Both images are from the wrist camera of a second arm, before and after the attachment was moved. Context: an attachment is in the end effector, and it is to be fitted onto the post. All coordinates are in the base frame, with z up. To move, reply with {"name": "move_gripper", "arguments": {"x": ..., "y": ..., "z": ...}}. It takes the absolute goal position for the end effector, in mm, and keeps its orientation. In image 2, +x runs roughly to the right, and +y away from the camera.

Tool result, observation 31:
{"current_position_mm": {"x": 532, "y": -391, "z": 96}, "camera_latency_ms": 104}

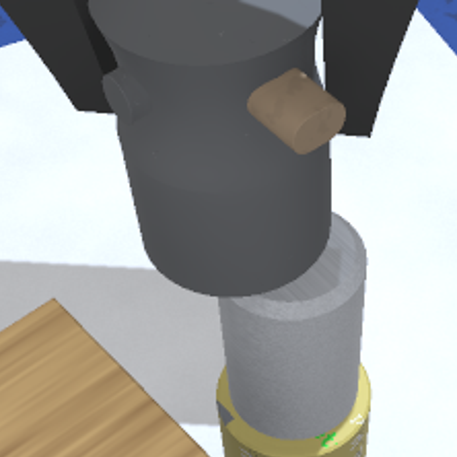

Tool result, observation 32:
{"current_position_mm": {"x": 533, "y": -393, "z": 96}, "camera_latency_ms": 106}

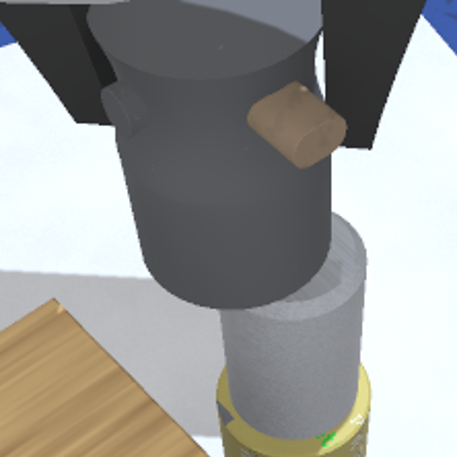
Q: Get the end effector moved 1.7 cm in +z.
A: {"name": "move_gripper", "arguments": {"x": 533, "y": -393, "z": 113}}

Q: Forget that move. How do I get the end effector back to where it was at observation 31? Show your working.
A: Now at {"x": 533, "y": -393, "z": 96}
Move by {"x": -1, "y": 2, "z": 0}
x: 533 - 1 = 532
y: -393 + 2 = -391
z: 96 + 0 = 96
Answer: {"name": "move_gripper", "arguments": {"x": 532, "y": -391, "z": 96}}

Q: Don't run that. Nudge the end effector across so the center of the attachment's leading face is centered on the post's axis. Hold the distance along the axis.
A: {"name": "move_gripper", "arguments": {"x": 542, "y": -394, "z": 96}}
